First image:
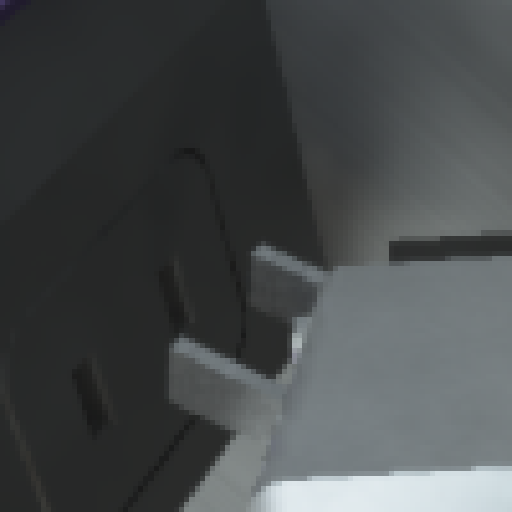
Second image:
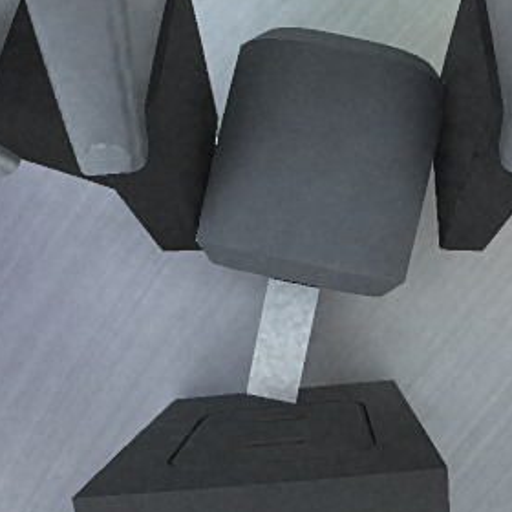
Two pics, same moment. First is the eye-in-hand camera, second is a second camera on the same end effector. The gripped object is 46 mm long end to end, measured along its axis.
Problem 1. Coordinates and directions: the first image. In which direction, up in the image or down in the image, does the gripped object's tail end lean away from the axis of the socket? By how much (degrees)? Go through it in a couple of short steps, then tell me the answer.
Tip at [212, 318]
10 mm back along its center line: [314, 366]
If it were straight, that would be at [315, 337]
The difference has a component of 28.5 px down in the image
At about 12.27 px/mm, that's 28.5 / 12.27 = 2.3 mm
Its tail end leans asin(2.3 / 10) = 13° that way, so its tip points up in the image
=> Down, 13°
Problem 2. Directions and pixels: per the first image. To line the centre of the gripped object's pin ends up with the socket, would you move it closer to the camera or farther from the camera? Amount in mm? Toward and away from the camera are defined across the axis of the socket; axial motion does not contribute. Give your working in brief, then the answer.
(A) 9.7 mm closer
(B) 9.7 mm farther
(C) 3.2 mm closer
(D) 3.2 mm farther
The first image: tip at [212, 318], socket at [137, 347]
The second image: tip at [274, 388], socket at [276, 429]
Let g be the gap along the axis, d the offset away from the first image's camera, and s the offset downward in the first image
s ≈ -3.5 mm
In the first image it looks 5.6 mm out along the axis: 0.84 g + 0.54 d + 0.01 s = 5.6
In the second image it looks 0.3 mm across the axis (right is positive): 0.78 d + 0.63 s = 0.3
Solving: g = 4.6 mm, d = 3.2 mm
=> C
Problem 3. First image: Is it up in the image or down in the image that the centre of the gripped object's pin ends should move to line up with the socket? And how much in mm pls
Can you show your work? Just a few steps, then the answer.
Tip at [212, 318], socket at [137, 347]
Gap along the axis ≈ 4.6 mm
Pushed straight in, it lands at [166, 310]
Its miss has a component of 42.1 px up in the image
Scale that way ≈ 12.02 px/mm
Offset = 42.1 / 12.02 = 3.5 mm
=> Down, 3.5 mm
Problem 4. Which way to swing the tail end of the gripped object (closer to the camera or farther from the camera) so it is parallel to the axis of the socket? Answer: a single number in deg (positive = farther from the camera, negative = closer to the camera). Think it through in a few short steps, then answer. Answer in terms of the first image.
If it were straight, the gripped object would be seen about 59° from end-on
It's seen about 70° from end-on
Its tail end leans 70 - 59 = 11° farther from the camera, so its tip points closer to the camera
=> -11
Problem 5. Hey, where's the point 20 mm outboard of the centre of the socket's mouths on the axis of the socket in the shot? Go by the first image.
[347, 388]
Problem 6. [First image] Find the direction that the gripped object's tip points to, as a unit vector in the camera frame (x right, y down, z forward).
[-0.90, -0.36, 0.25]
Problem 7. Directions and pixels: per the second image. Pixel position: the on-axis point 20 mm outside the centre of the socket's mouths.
[260, 275]
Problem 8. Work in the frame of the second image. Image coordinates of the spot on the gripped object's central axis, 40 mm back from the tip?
[338, 98]
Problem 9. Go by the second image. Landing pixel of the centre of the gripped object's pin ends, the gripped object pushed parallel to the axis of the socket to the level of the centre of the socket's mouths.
[278, 421]
